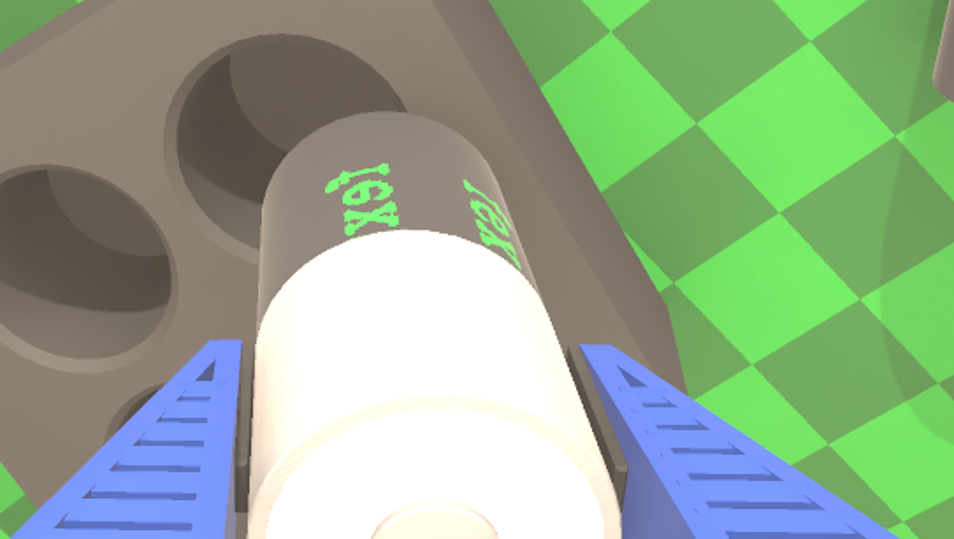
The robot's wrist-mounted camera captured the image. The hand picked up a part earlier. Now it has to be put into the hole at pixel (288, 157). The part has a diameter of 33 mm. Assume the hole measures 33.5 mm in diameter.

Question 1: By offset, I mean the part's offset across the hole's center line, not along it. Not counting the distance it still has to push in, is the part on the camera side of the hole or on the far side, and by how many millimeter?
On the far side, 2.8 mm.
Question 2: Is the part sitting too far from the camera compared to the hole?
Yes
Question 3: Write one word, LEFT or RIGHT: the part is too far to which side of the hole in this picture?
RIGHT
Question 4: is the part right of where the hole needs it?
yes
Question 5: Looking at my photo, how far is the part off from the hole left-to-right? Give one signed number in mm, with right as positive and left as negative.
+15.0 mm
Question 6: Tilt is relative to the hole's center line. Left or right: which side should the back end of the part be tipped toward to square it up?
Left
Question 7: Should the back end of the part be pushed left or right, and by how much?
Left, 10°
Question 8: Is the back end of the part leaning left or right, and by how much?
Right, 10°
